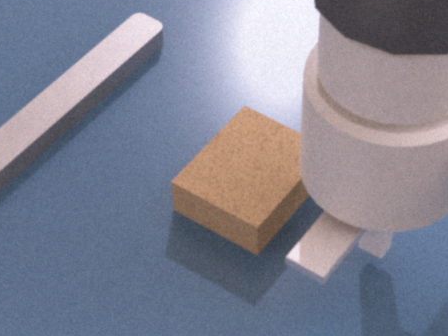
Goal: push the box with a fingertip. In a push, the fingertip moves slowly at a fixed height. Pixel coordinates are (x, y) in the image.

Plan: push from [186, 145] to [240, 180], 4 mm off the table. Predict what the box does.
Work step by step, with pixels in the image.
In the image, it goes mostly right.
The center of mass is at [250, 178]. Projected to the push's height, it's at [250, 186].
The push's line passes through the center of mass.
Pushing right, through the center of mass, slides it with almost no turn.
Answer: It slides along with almost no turn.
